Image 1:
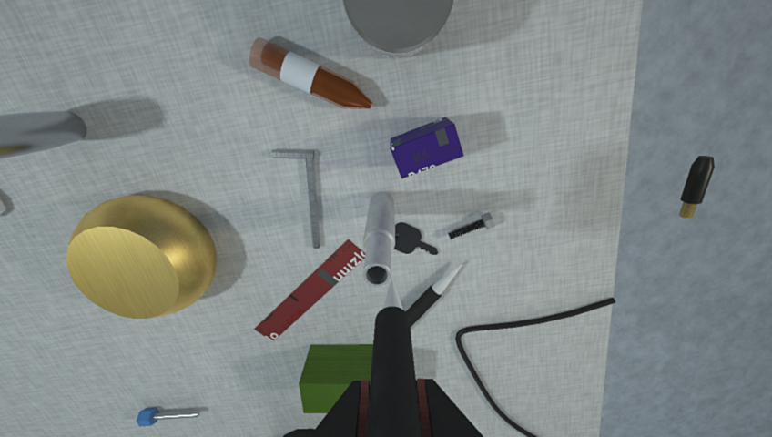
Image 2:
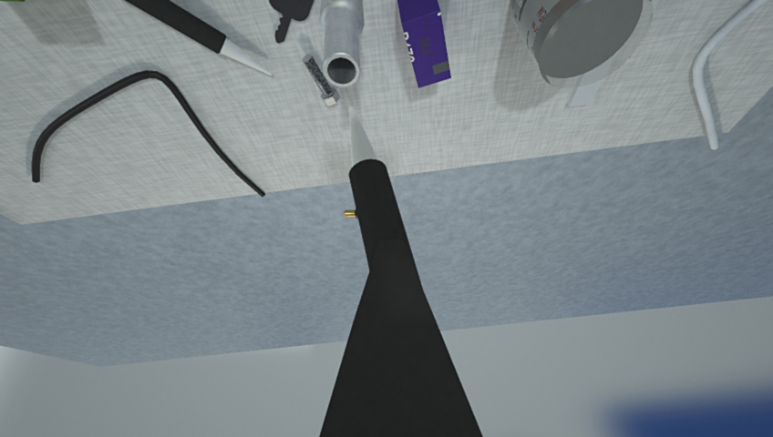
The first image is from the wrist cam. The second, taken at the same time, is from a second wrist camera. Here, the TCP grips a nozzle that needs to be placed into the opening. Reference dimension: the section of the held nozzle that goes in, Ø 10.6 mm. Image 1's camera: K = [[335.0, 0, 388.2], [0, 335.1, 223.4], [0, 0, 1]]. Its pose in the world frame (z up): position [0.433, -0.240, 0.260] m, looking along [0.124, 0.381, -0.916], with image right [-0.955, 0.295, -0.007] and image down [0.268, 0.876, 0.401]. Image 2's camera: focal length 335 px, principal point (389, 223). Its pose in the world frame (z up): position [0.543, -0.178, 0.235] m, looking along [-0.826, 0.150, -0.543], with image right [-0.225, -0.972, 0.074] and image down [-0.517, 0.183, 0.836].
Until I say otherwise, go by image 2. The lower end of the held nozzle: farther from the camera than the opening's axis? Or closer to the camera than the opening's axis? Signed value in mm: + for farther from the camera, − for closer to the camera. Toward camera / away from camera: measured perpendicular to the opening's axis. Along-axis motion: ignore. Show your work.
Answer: Image 2: tip at (351, 108), opening at (341, 71)
Image 1: tip at (391, 283), opening at (376, 275)
Let g be the gap along the axis, d the offset away from image 2's camera, and s the offset to the right in image 2
s ≈ 3.7 mm
In image 2 it looks 13.3 mm out along the axis: 0.54 g + 0.84 d - 0.02 s = 13.3
In image 1 it looks 7.6 mm across the axis (right is positive): 1.0 d - 0.05 s = 7.6
Solving: g = 12.7 mm, d = 7.8 mm
Answer: 7.8

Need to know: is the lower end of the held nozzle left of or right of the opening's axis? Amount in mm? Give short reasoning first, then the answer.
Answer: Tip at (351, 108), opening at (341, 71)
Gap along the axis ≈ 12.7 mm
Pushed straight in, it lands at (350, 88)
Its miss has a component of 9.0 px right
Scale that way ≈ 2.46 px/mm
Offset = 9.0 / 2.46 = 3.7 mm
Answer: Right, 3.7 mm

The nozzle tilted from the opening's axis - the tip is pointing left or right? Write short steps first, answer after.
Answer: Tip at (351, 108)
50 mm back along its center line: (377, 208)
If it were straight, that would be at (353, 209)
The difference has a component of 23.9 px right
At about 3.12 px/mm, that's 23.9 / 3.12 = 7.7 mm
Its back end leans asin(7.7 / 50) = 9° that way, so its tip points left
Answer: Left
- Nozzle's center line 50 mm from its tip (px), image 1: (392, 346)
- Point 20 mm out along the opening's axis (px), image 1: (375, 298)
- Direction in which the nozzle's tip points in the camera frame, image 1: [0.00, -0.26, 0.97]
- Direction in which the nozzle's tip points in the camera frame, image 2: [-0.23, -0.82, 0.52]
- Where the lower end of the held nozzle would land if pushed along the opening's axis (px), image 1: (391, 269)
